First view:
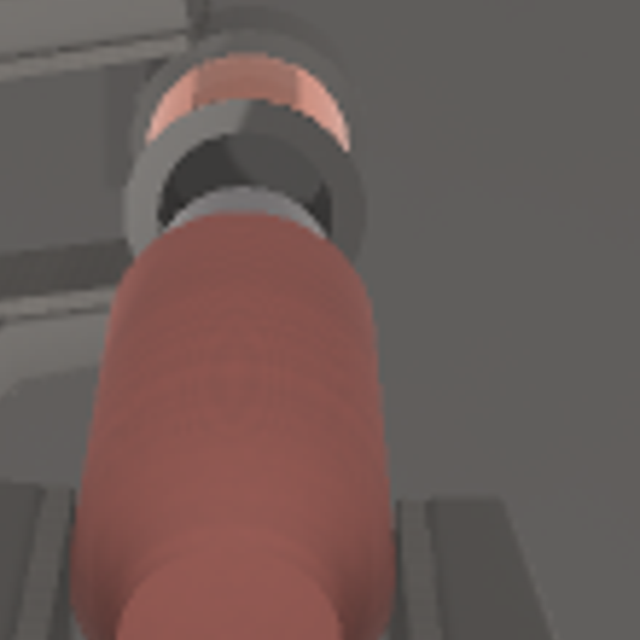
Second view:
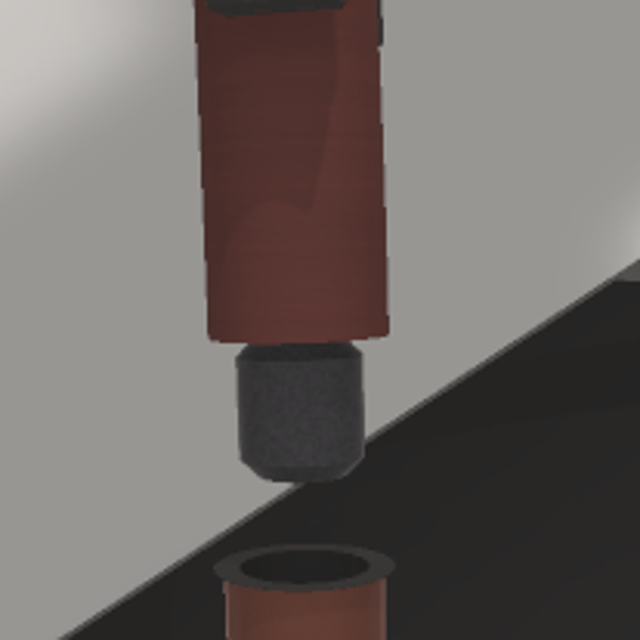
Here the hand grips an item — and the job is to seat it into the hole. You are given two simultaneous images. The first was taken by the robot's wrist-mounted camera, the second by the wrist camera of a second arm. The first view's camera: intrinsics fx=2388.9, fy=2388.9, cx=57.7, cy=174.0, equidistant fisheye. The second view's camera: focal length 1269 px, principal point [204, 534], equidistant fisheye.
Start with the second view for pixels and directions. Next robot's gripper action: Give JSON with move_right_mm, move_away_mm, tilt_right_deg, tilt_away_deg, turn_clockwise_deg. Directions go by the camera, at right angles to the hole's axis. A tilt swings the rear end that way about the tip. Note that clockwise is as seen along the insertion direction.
{"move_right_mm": 0.0, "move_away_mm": -0.1, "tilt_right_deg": 0, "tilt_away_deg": 0, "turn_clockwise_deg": 0}
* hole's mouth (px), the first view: [245, 214]
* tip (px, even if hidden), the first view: [244, 260]
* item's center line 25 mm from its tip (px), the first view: [238, 404]
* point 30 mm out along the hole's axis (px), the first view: [237, 376]
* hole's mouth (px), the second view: [304, 566]
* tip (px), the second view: [302, 474]
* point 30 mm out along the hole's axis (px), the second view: [297, 271]
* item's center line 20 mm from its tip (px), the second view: [296, 275]
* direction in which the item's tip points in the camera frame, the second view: [0.04, 0.97, 0.23]
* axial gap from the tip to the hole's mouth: 9.5 mm
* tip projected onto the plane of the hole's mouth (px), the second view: [304, 566]
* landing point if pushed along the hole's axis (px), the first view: [246, 214]
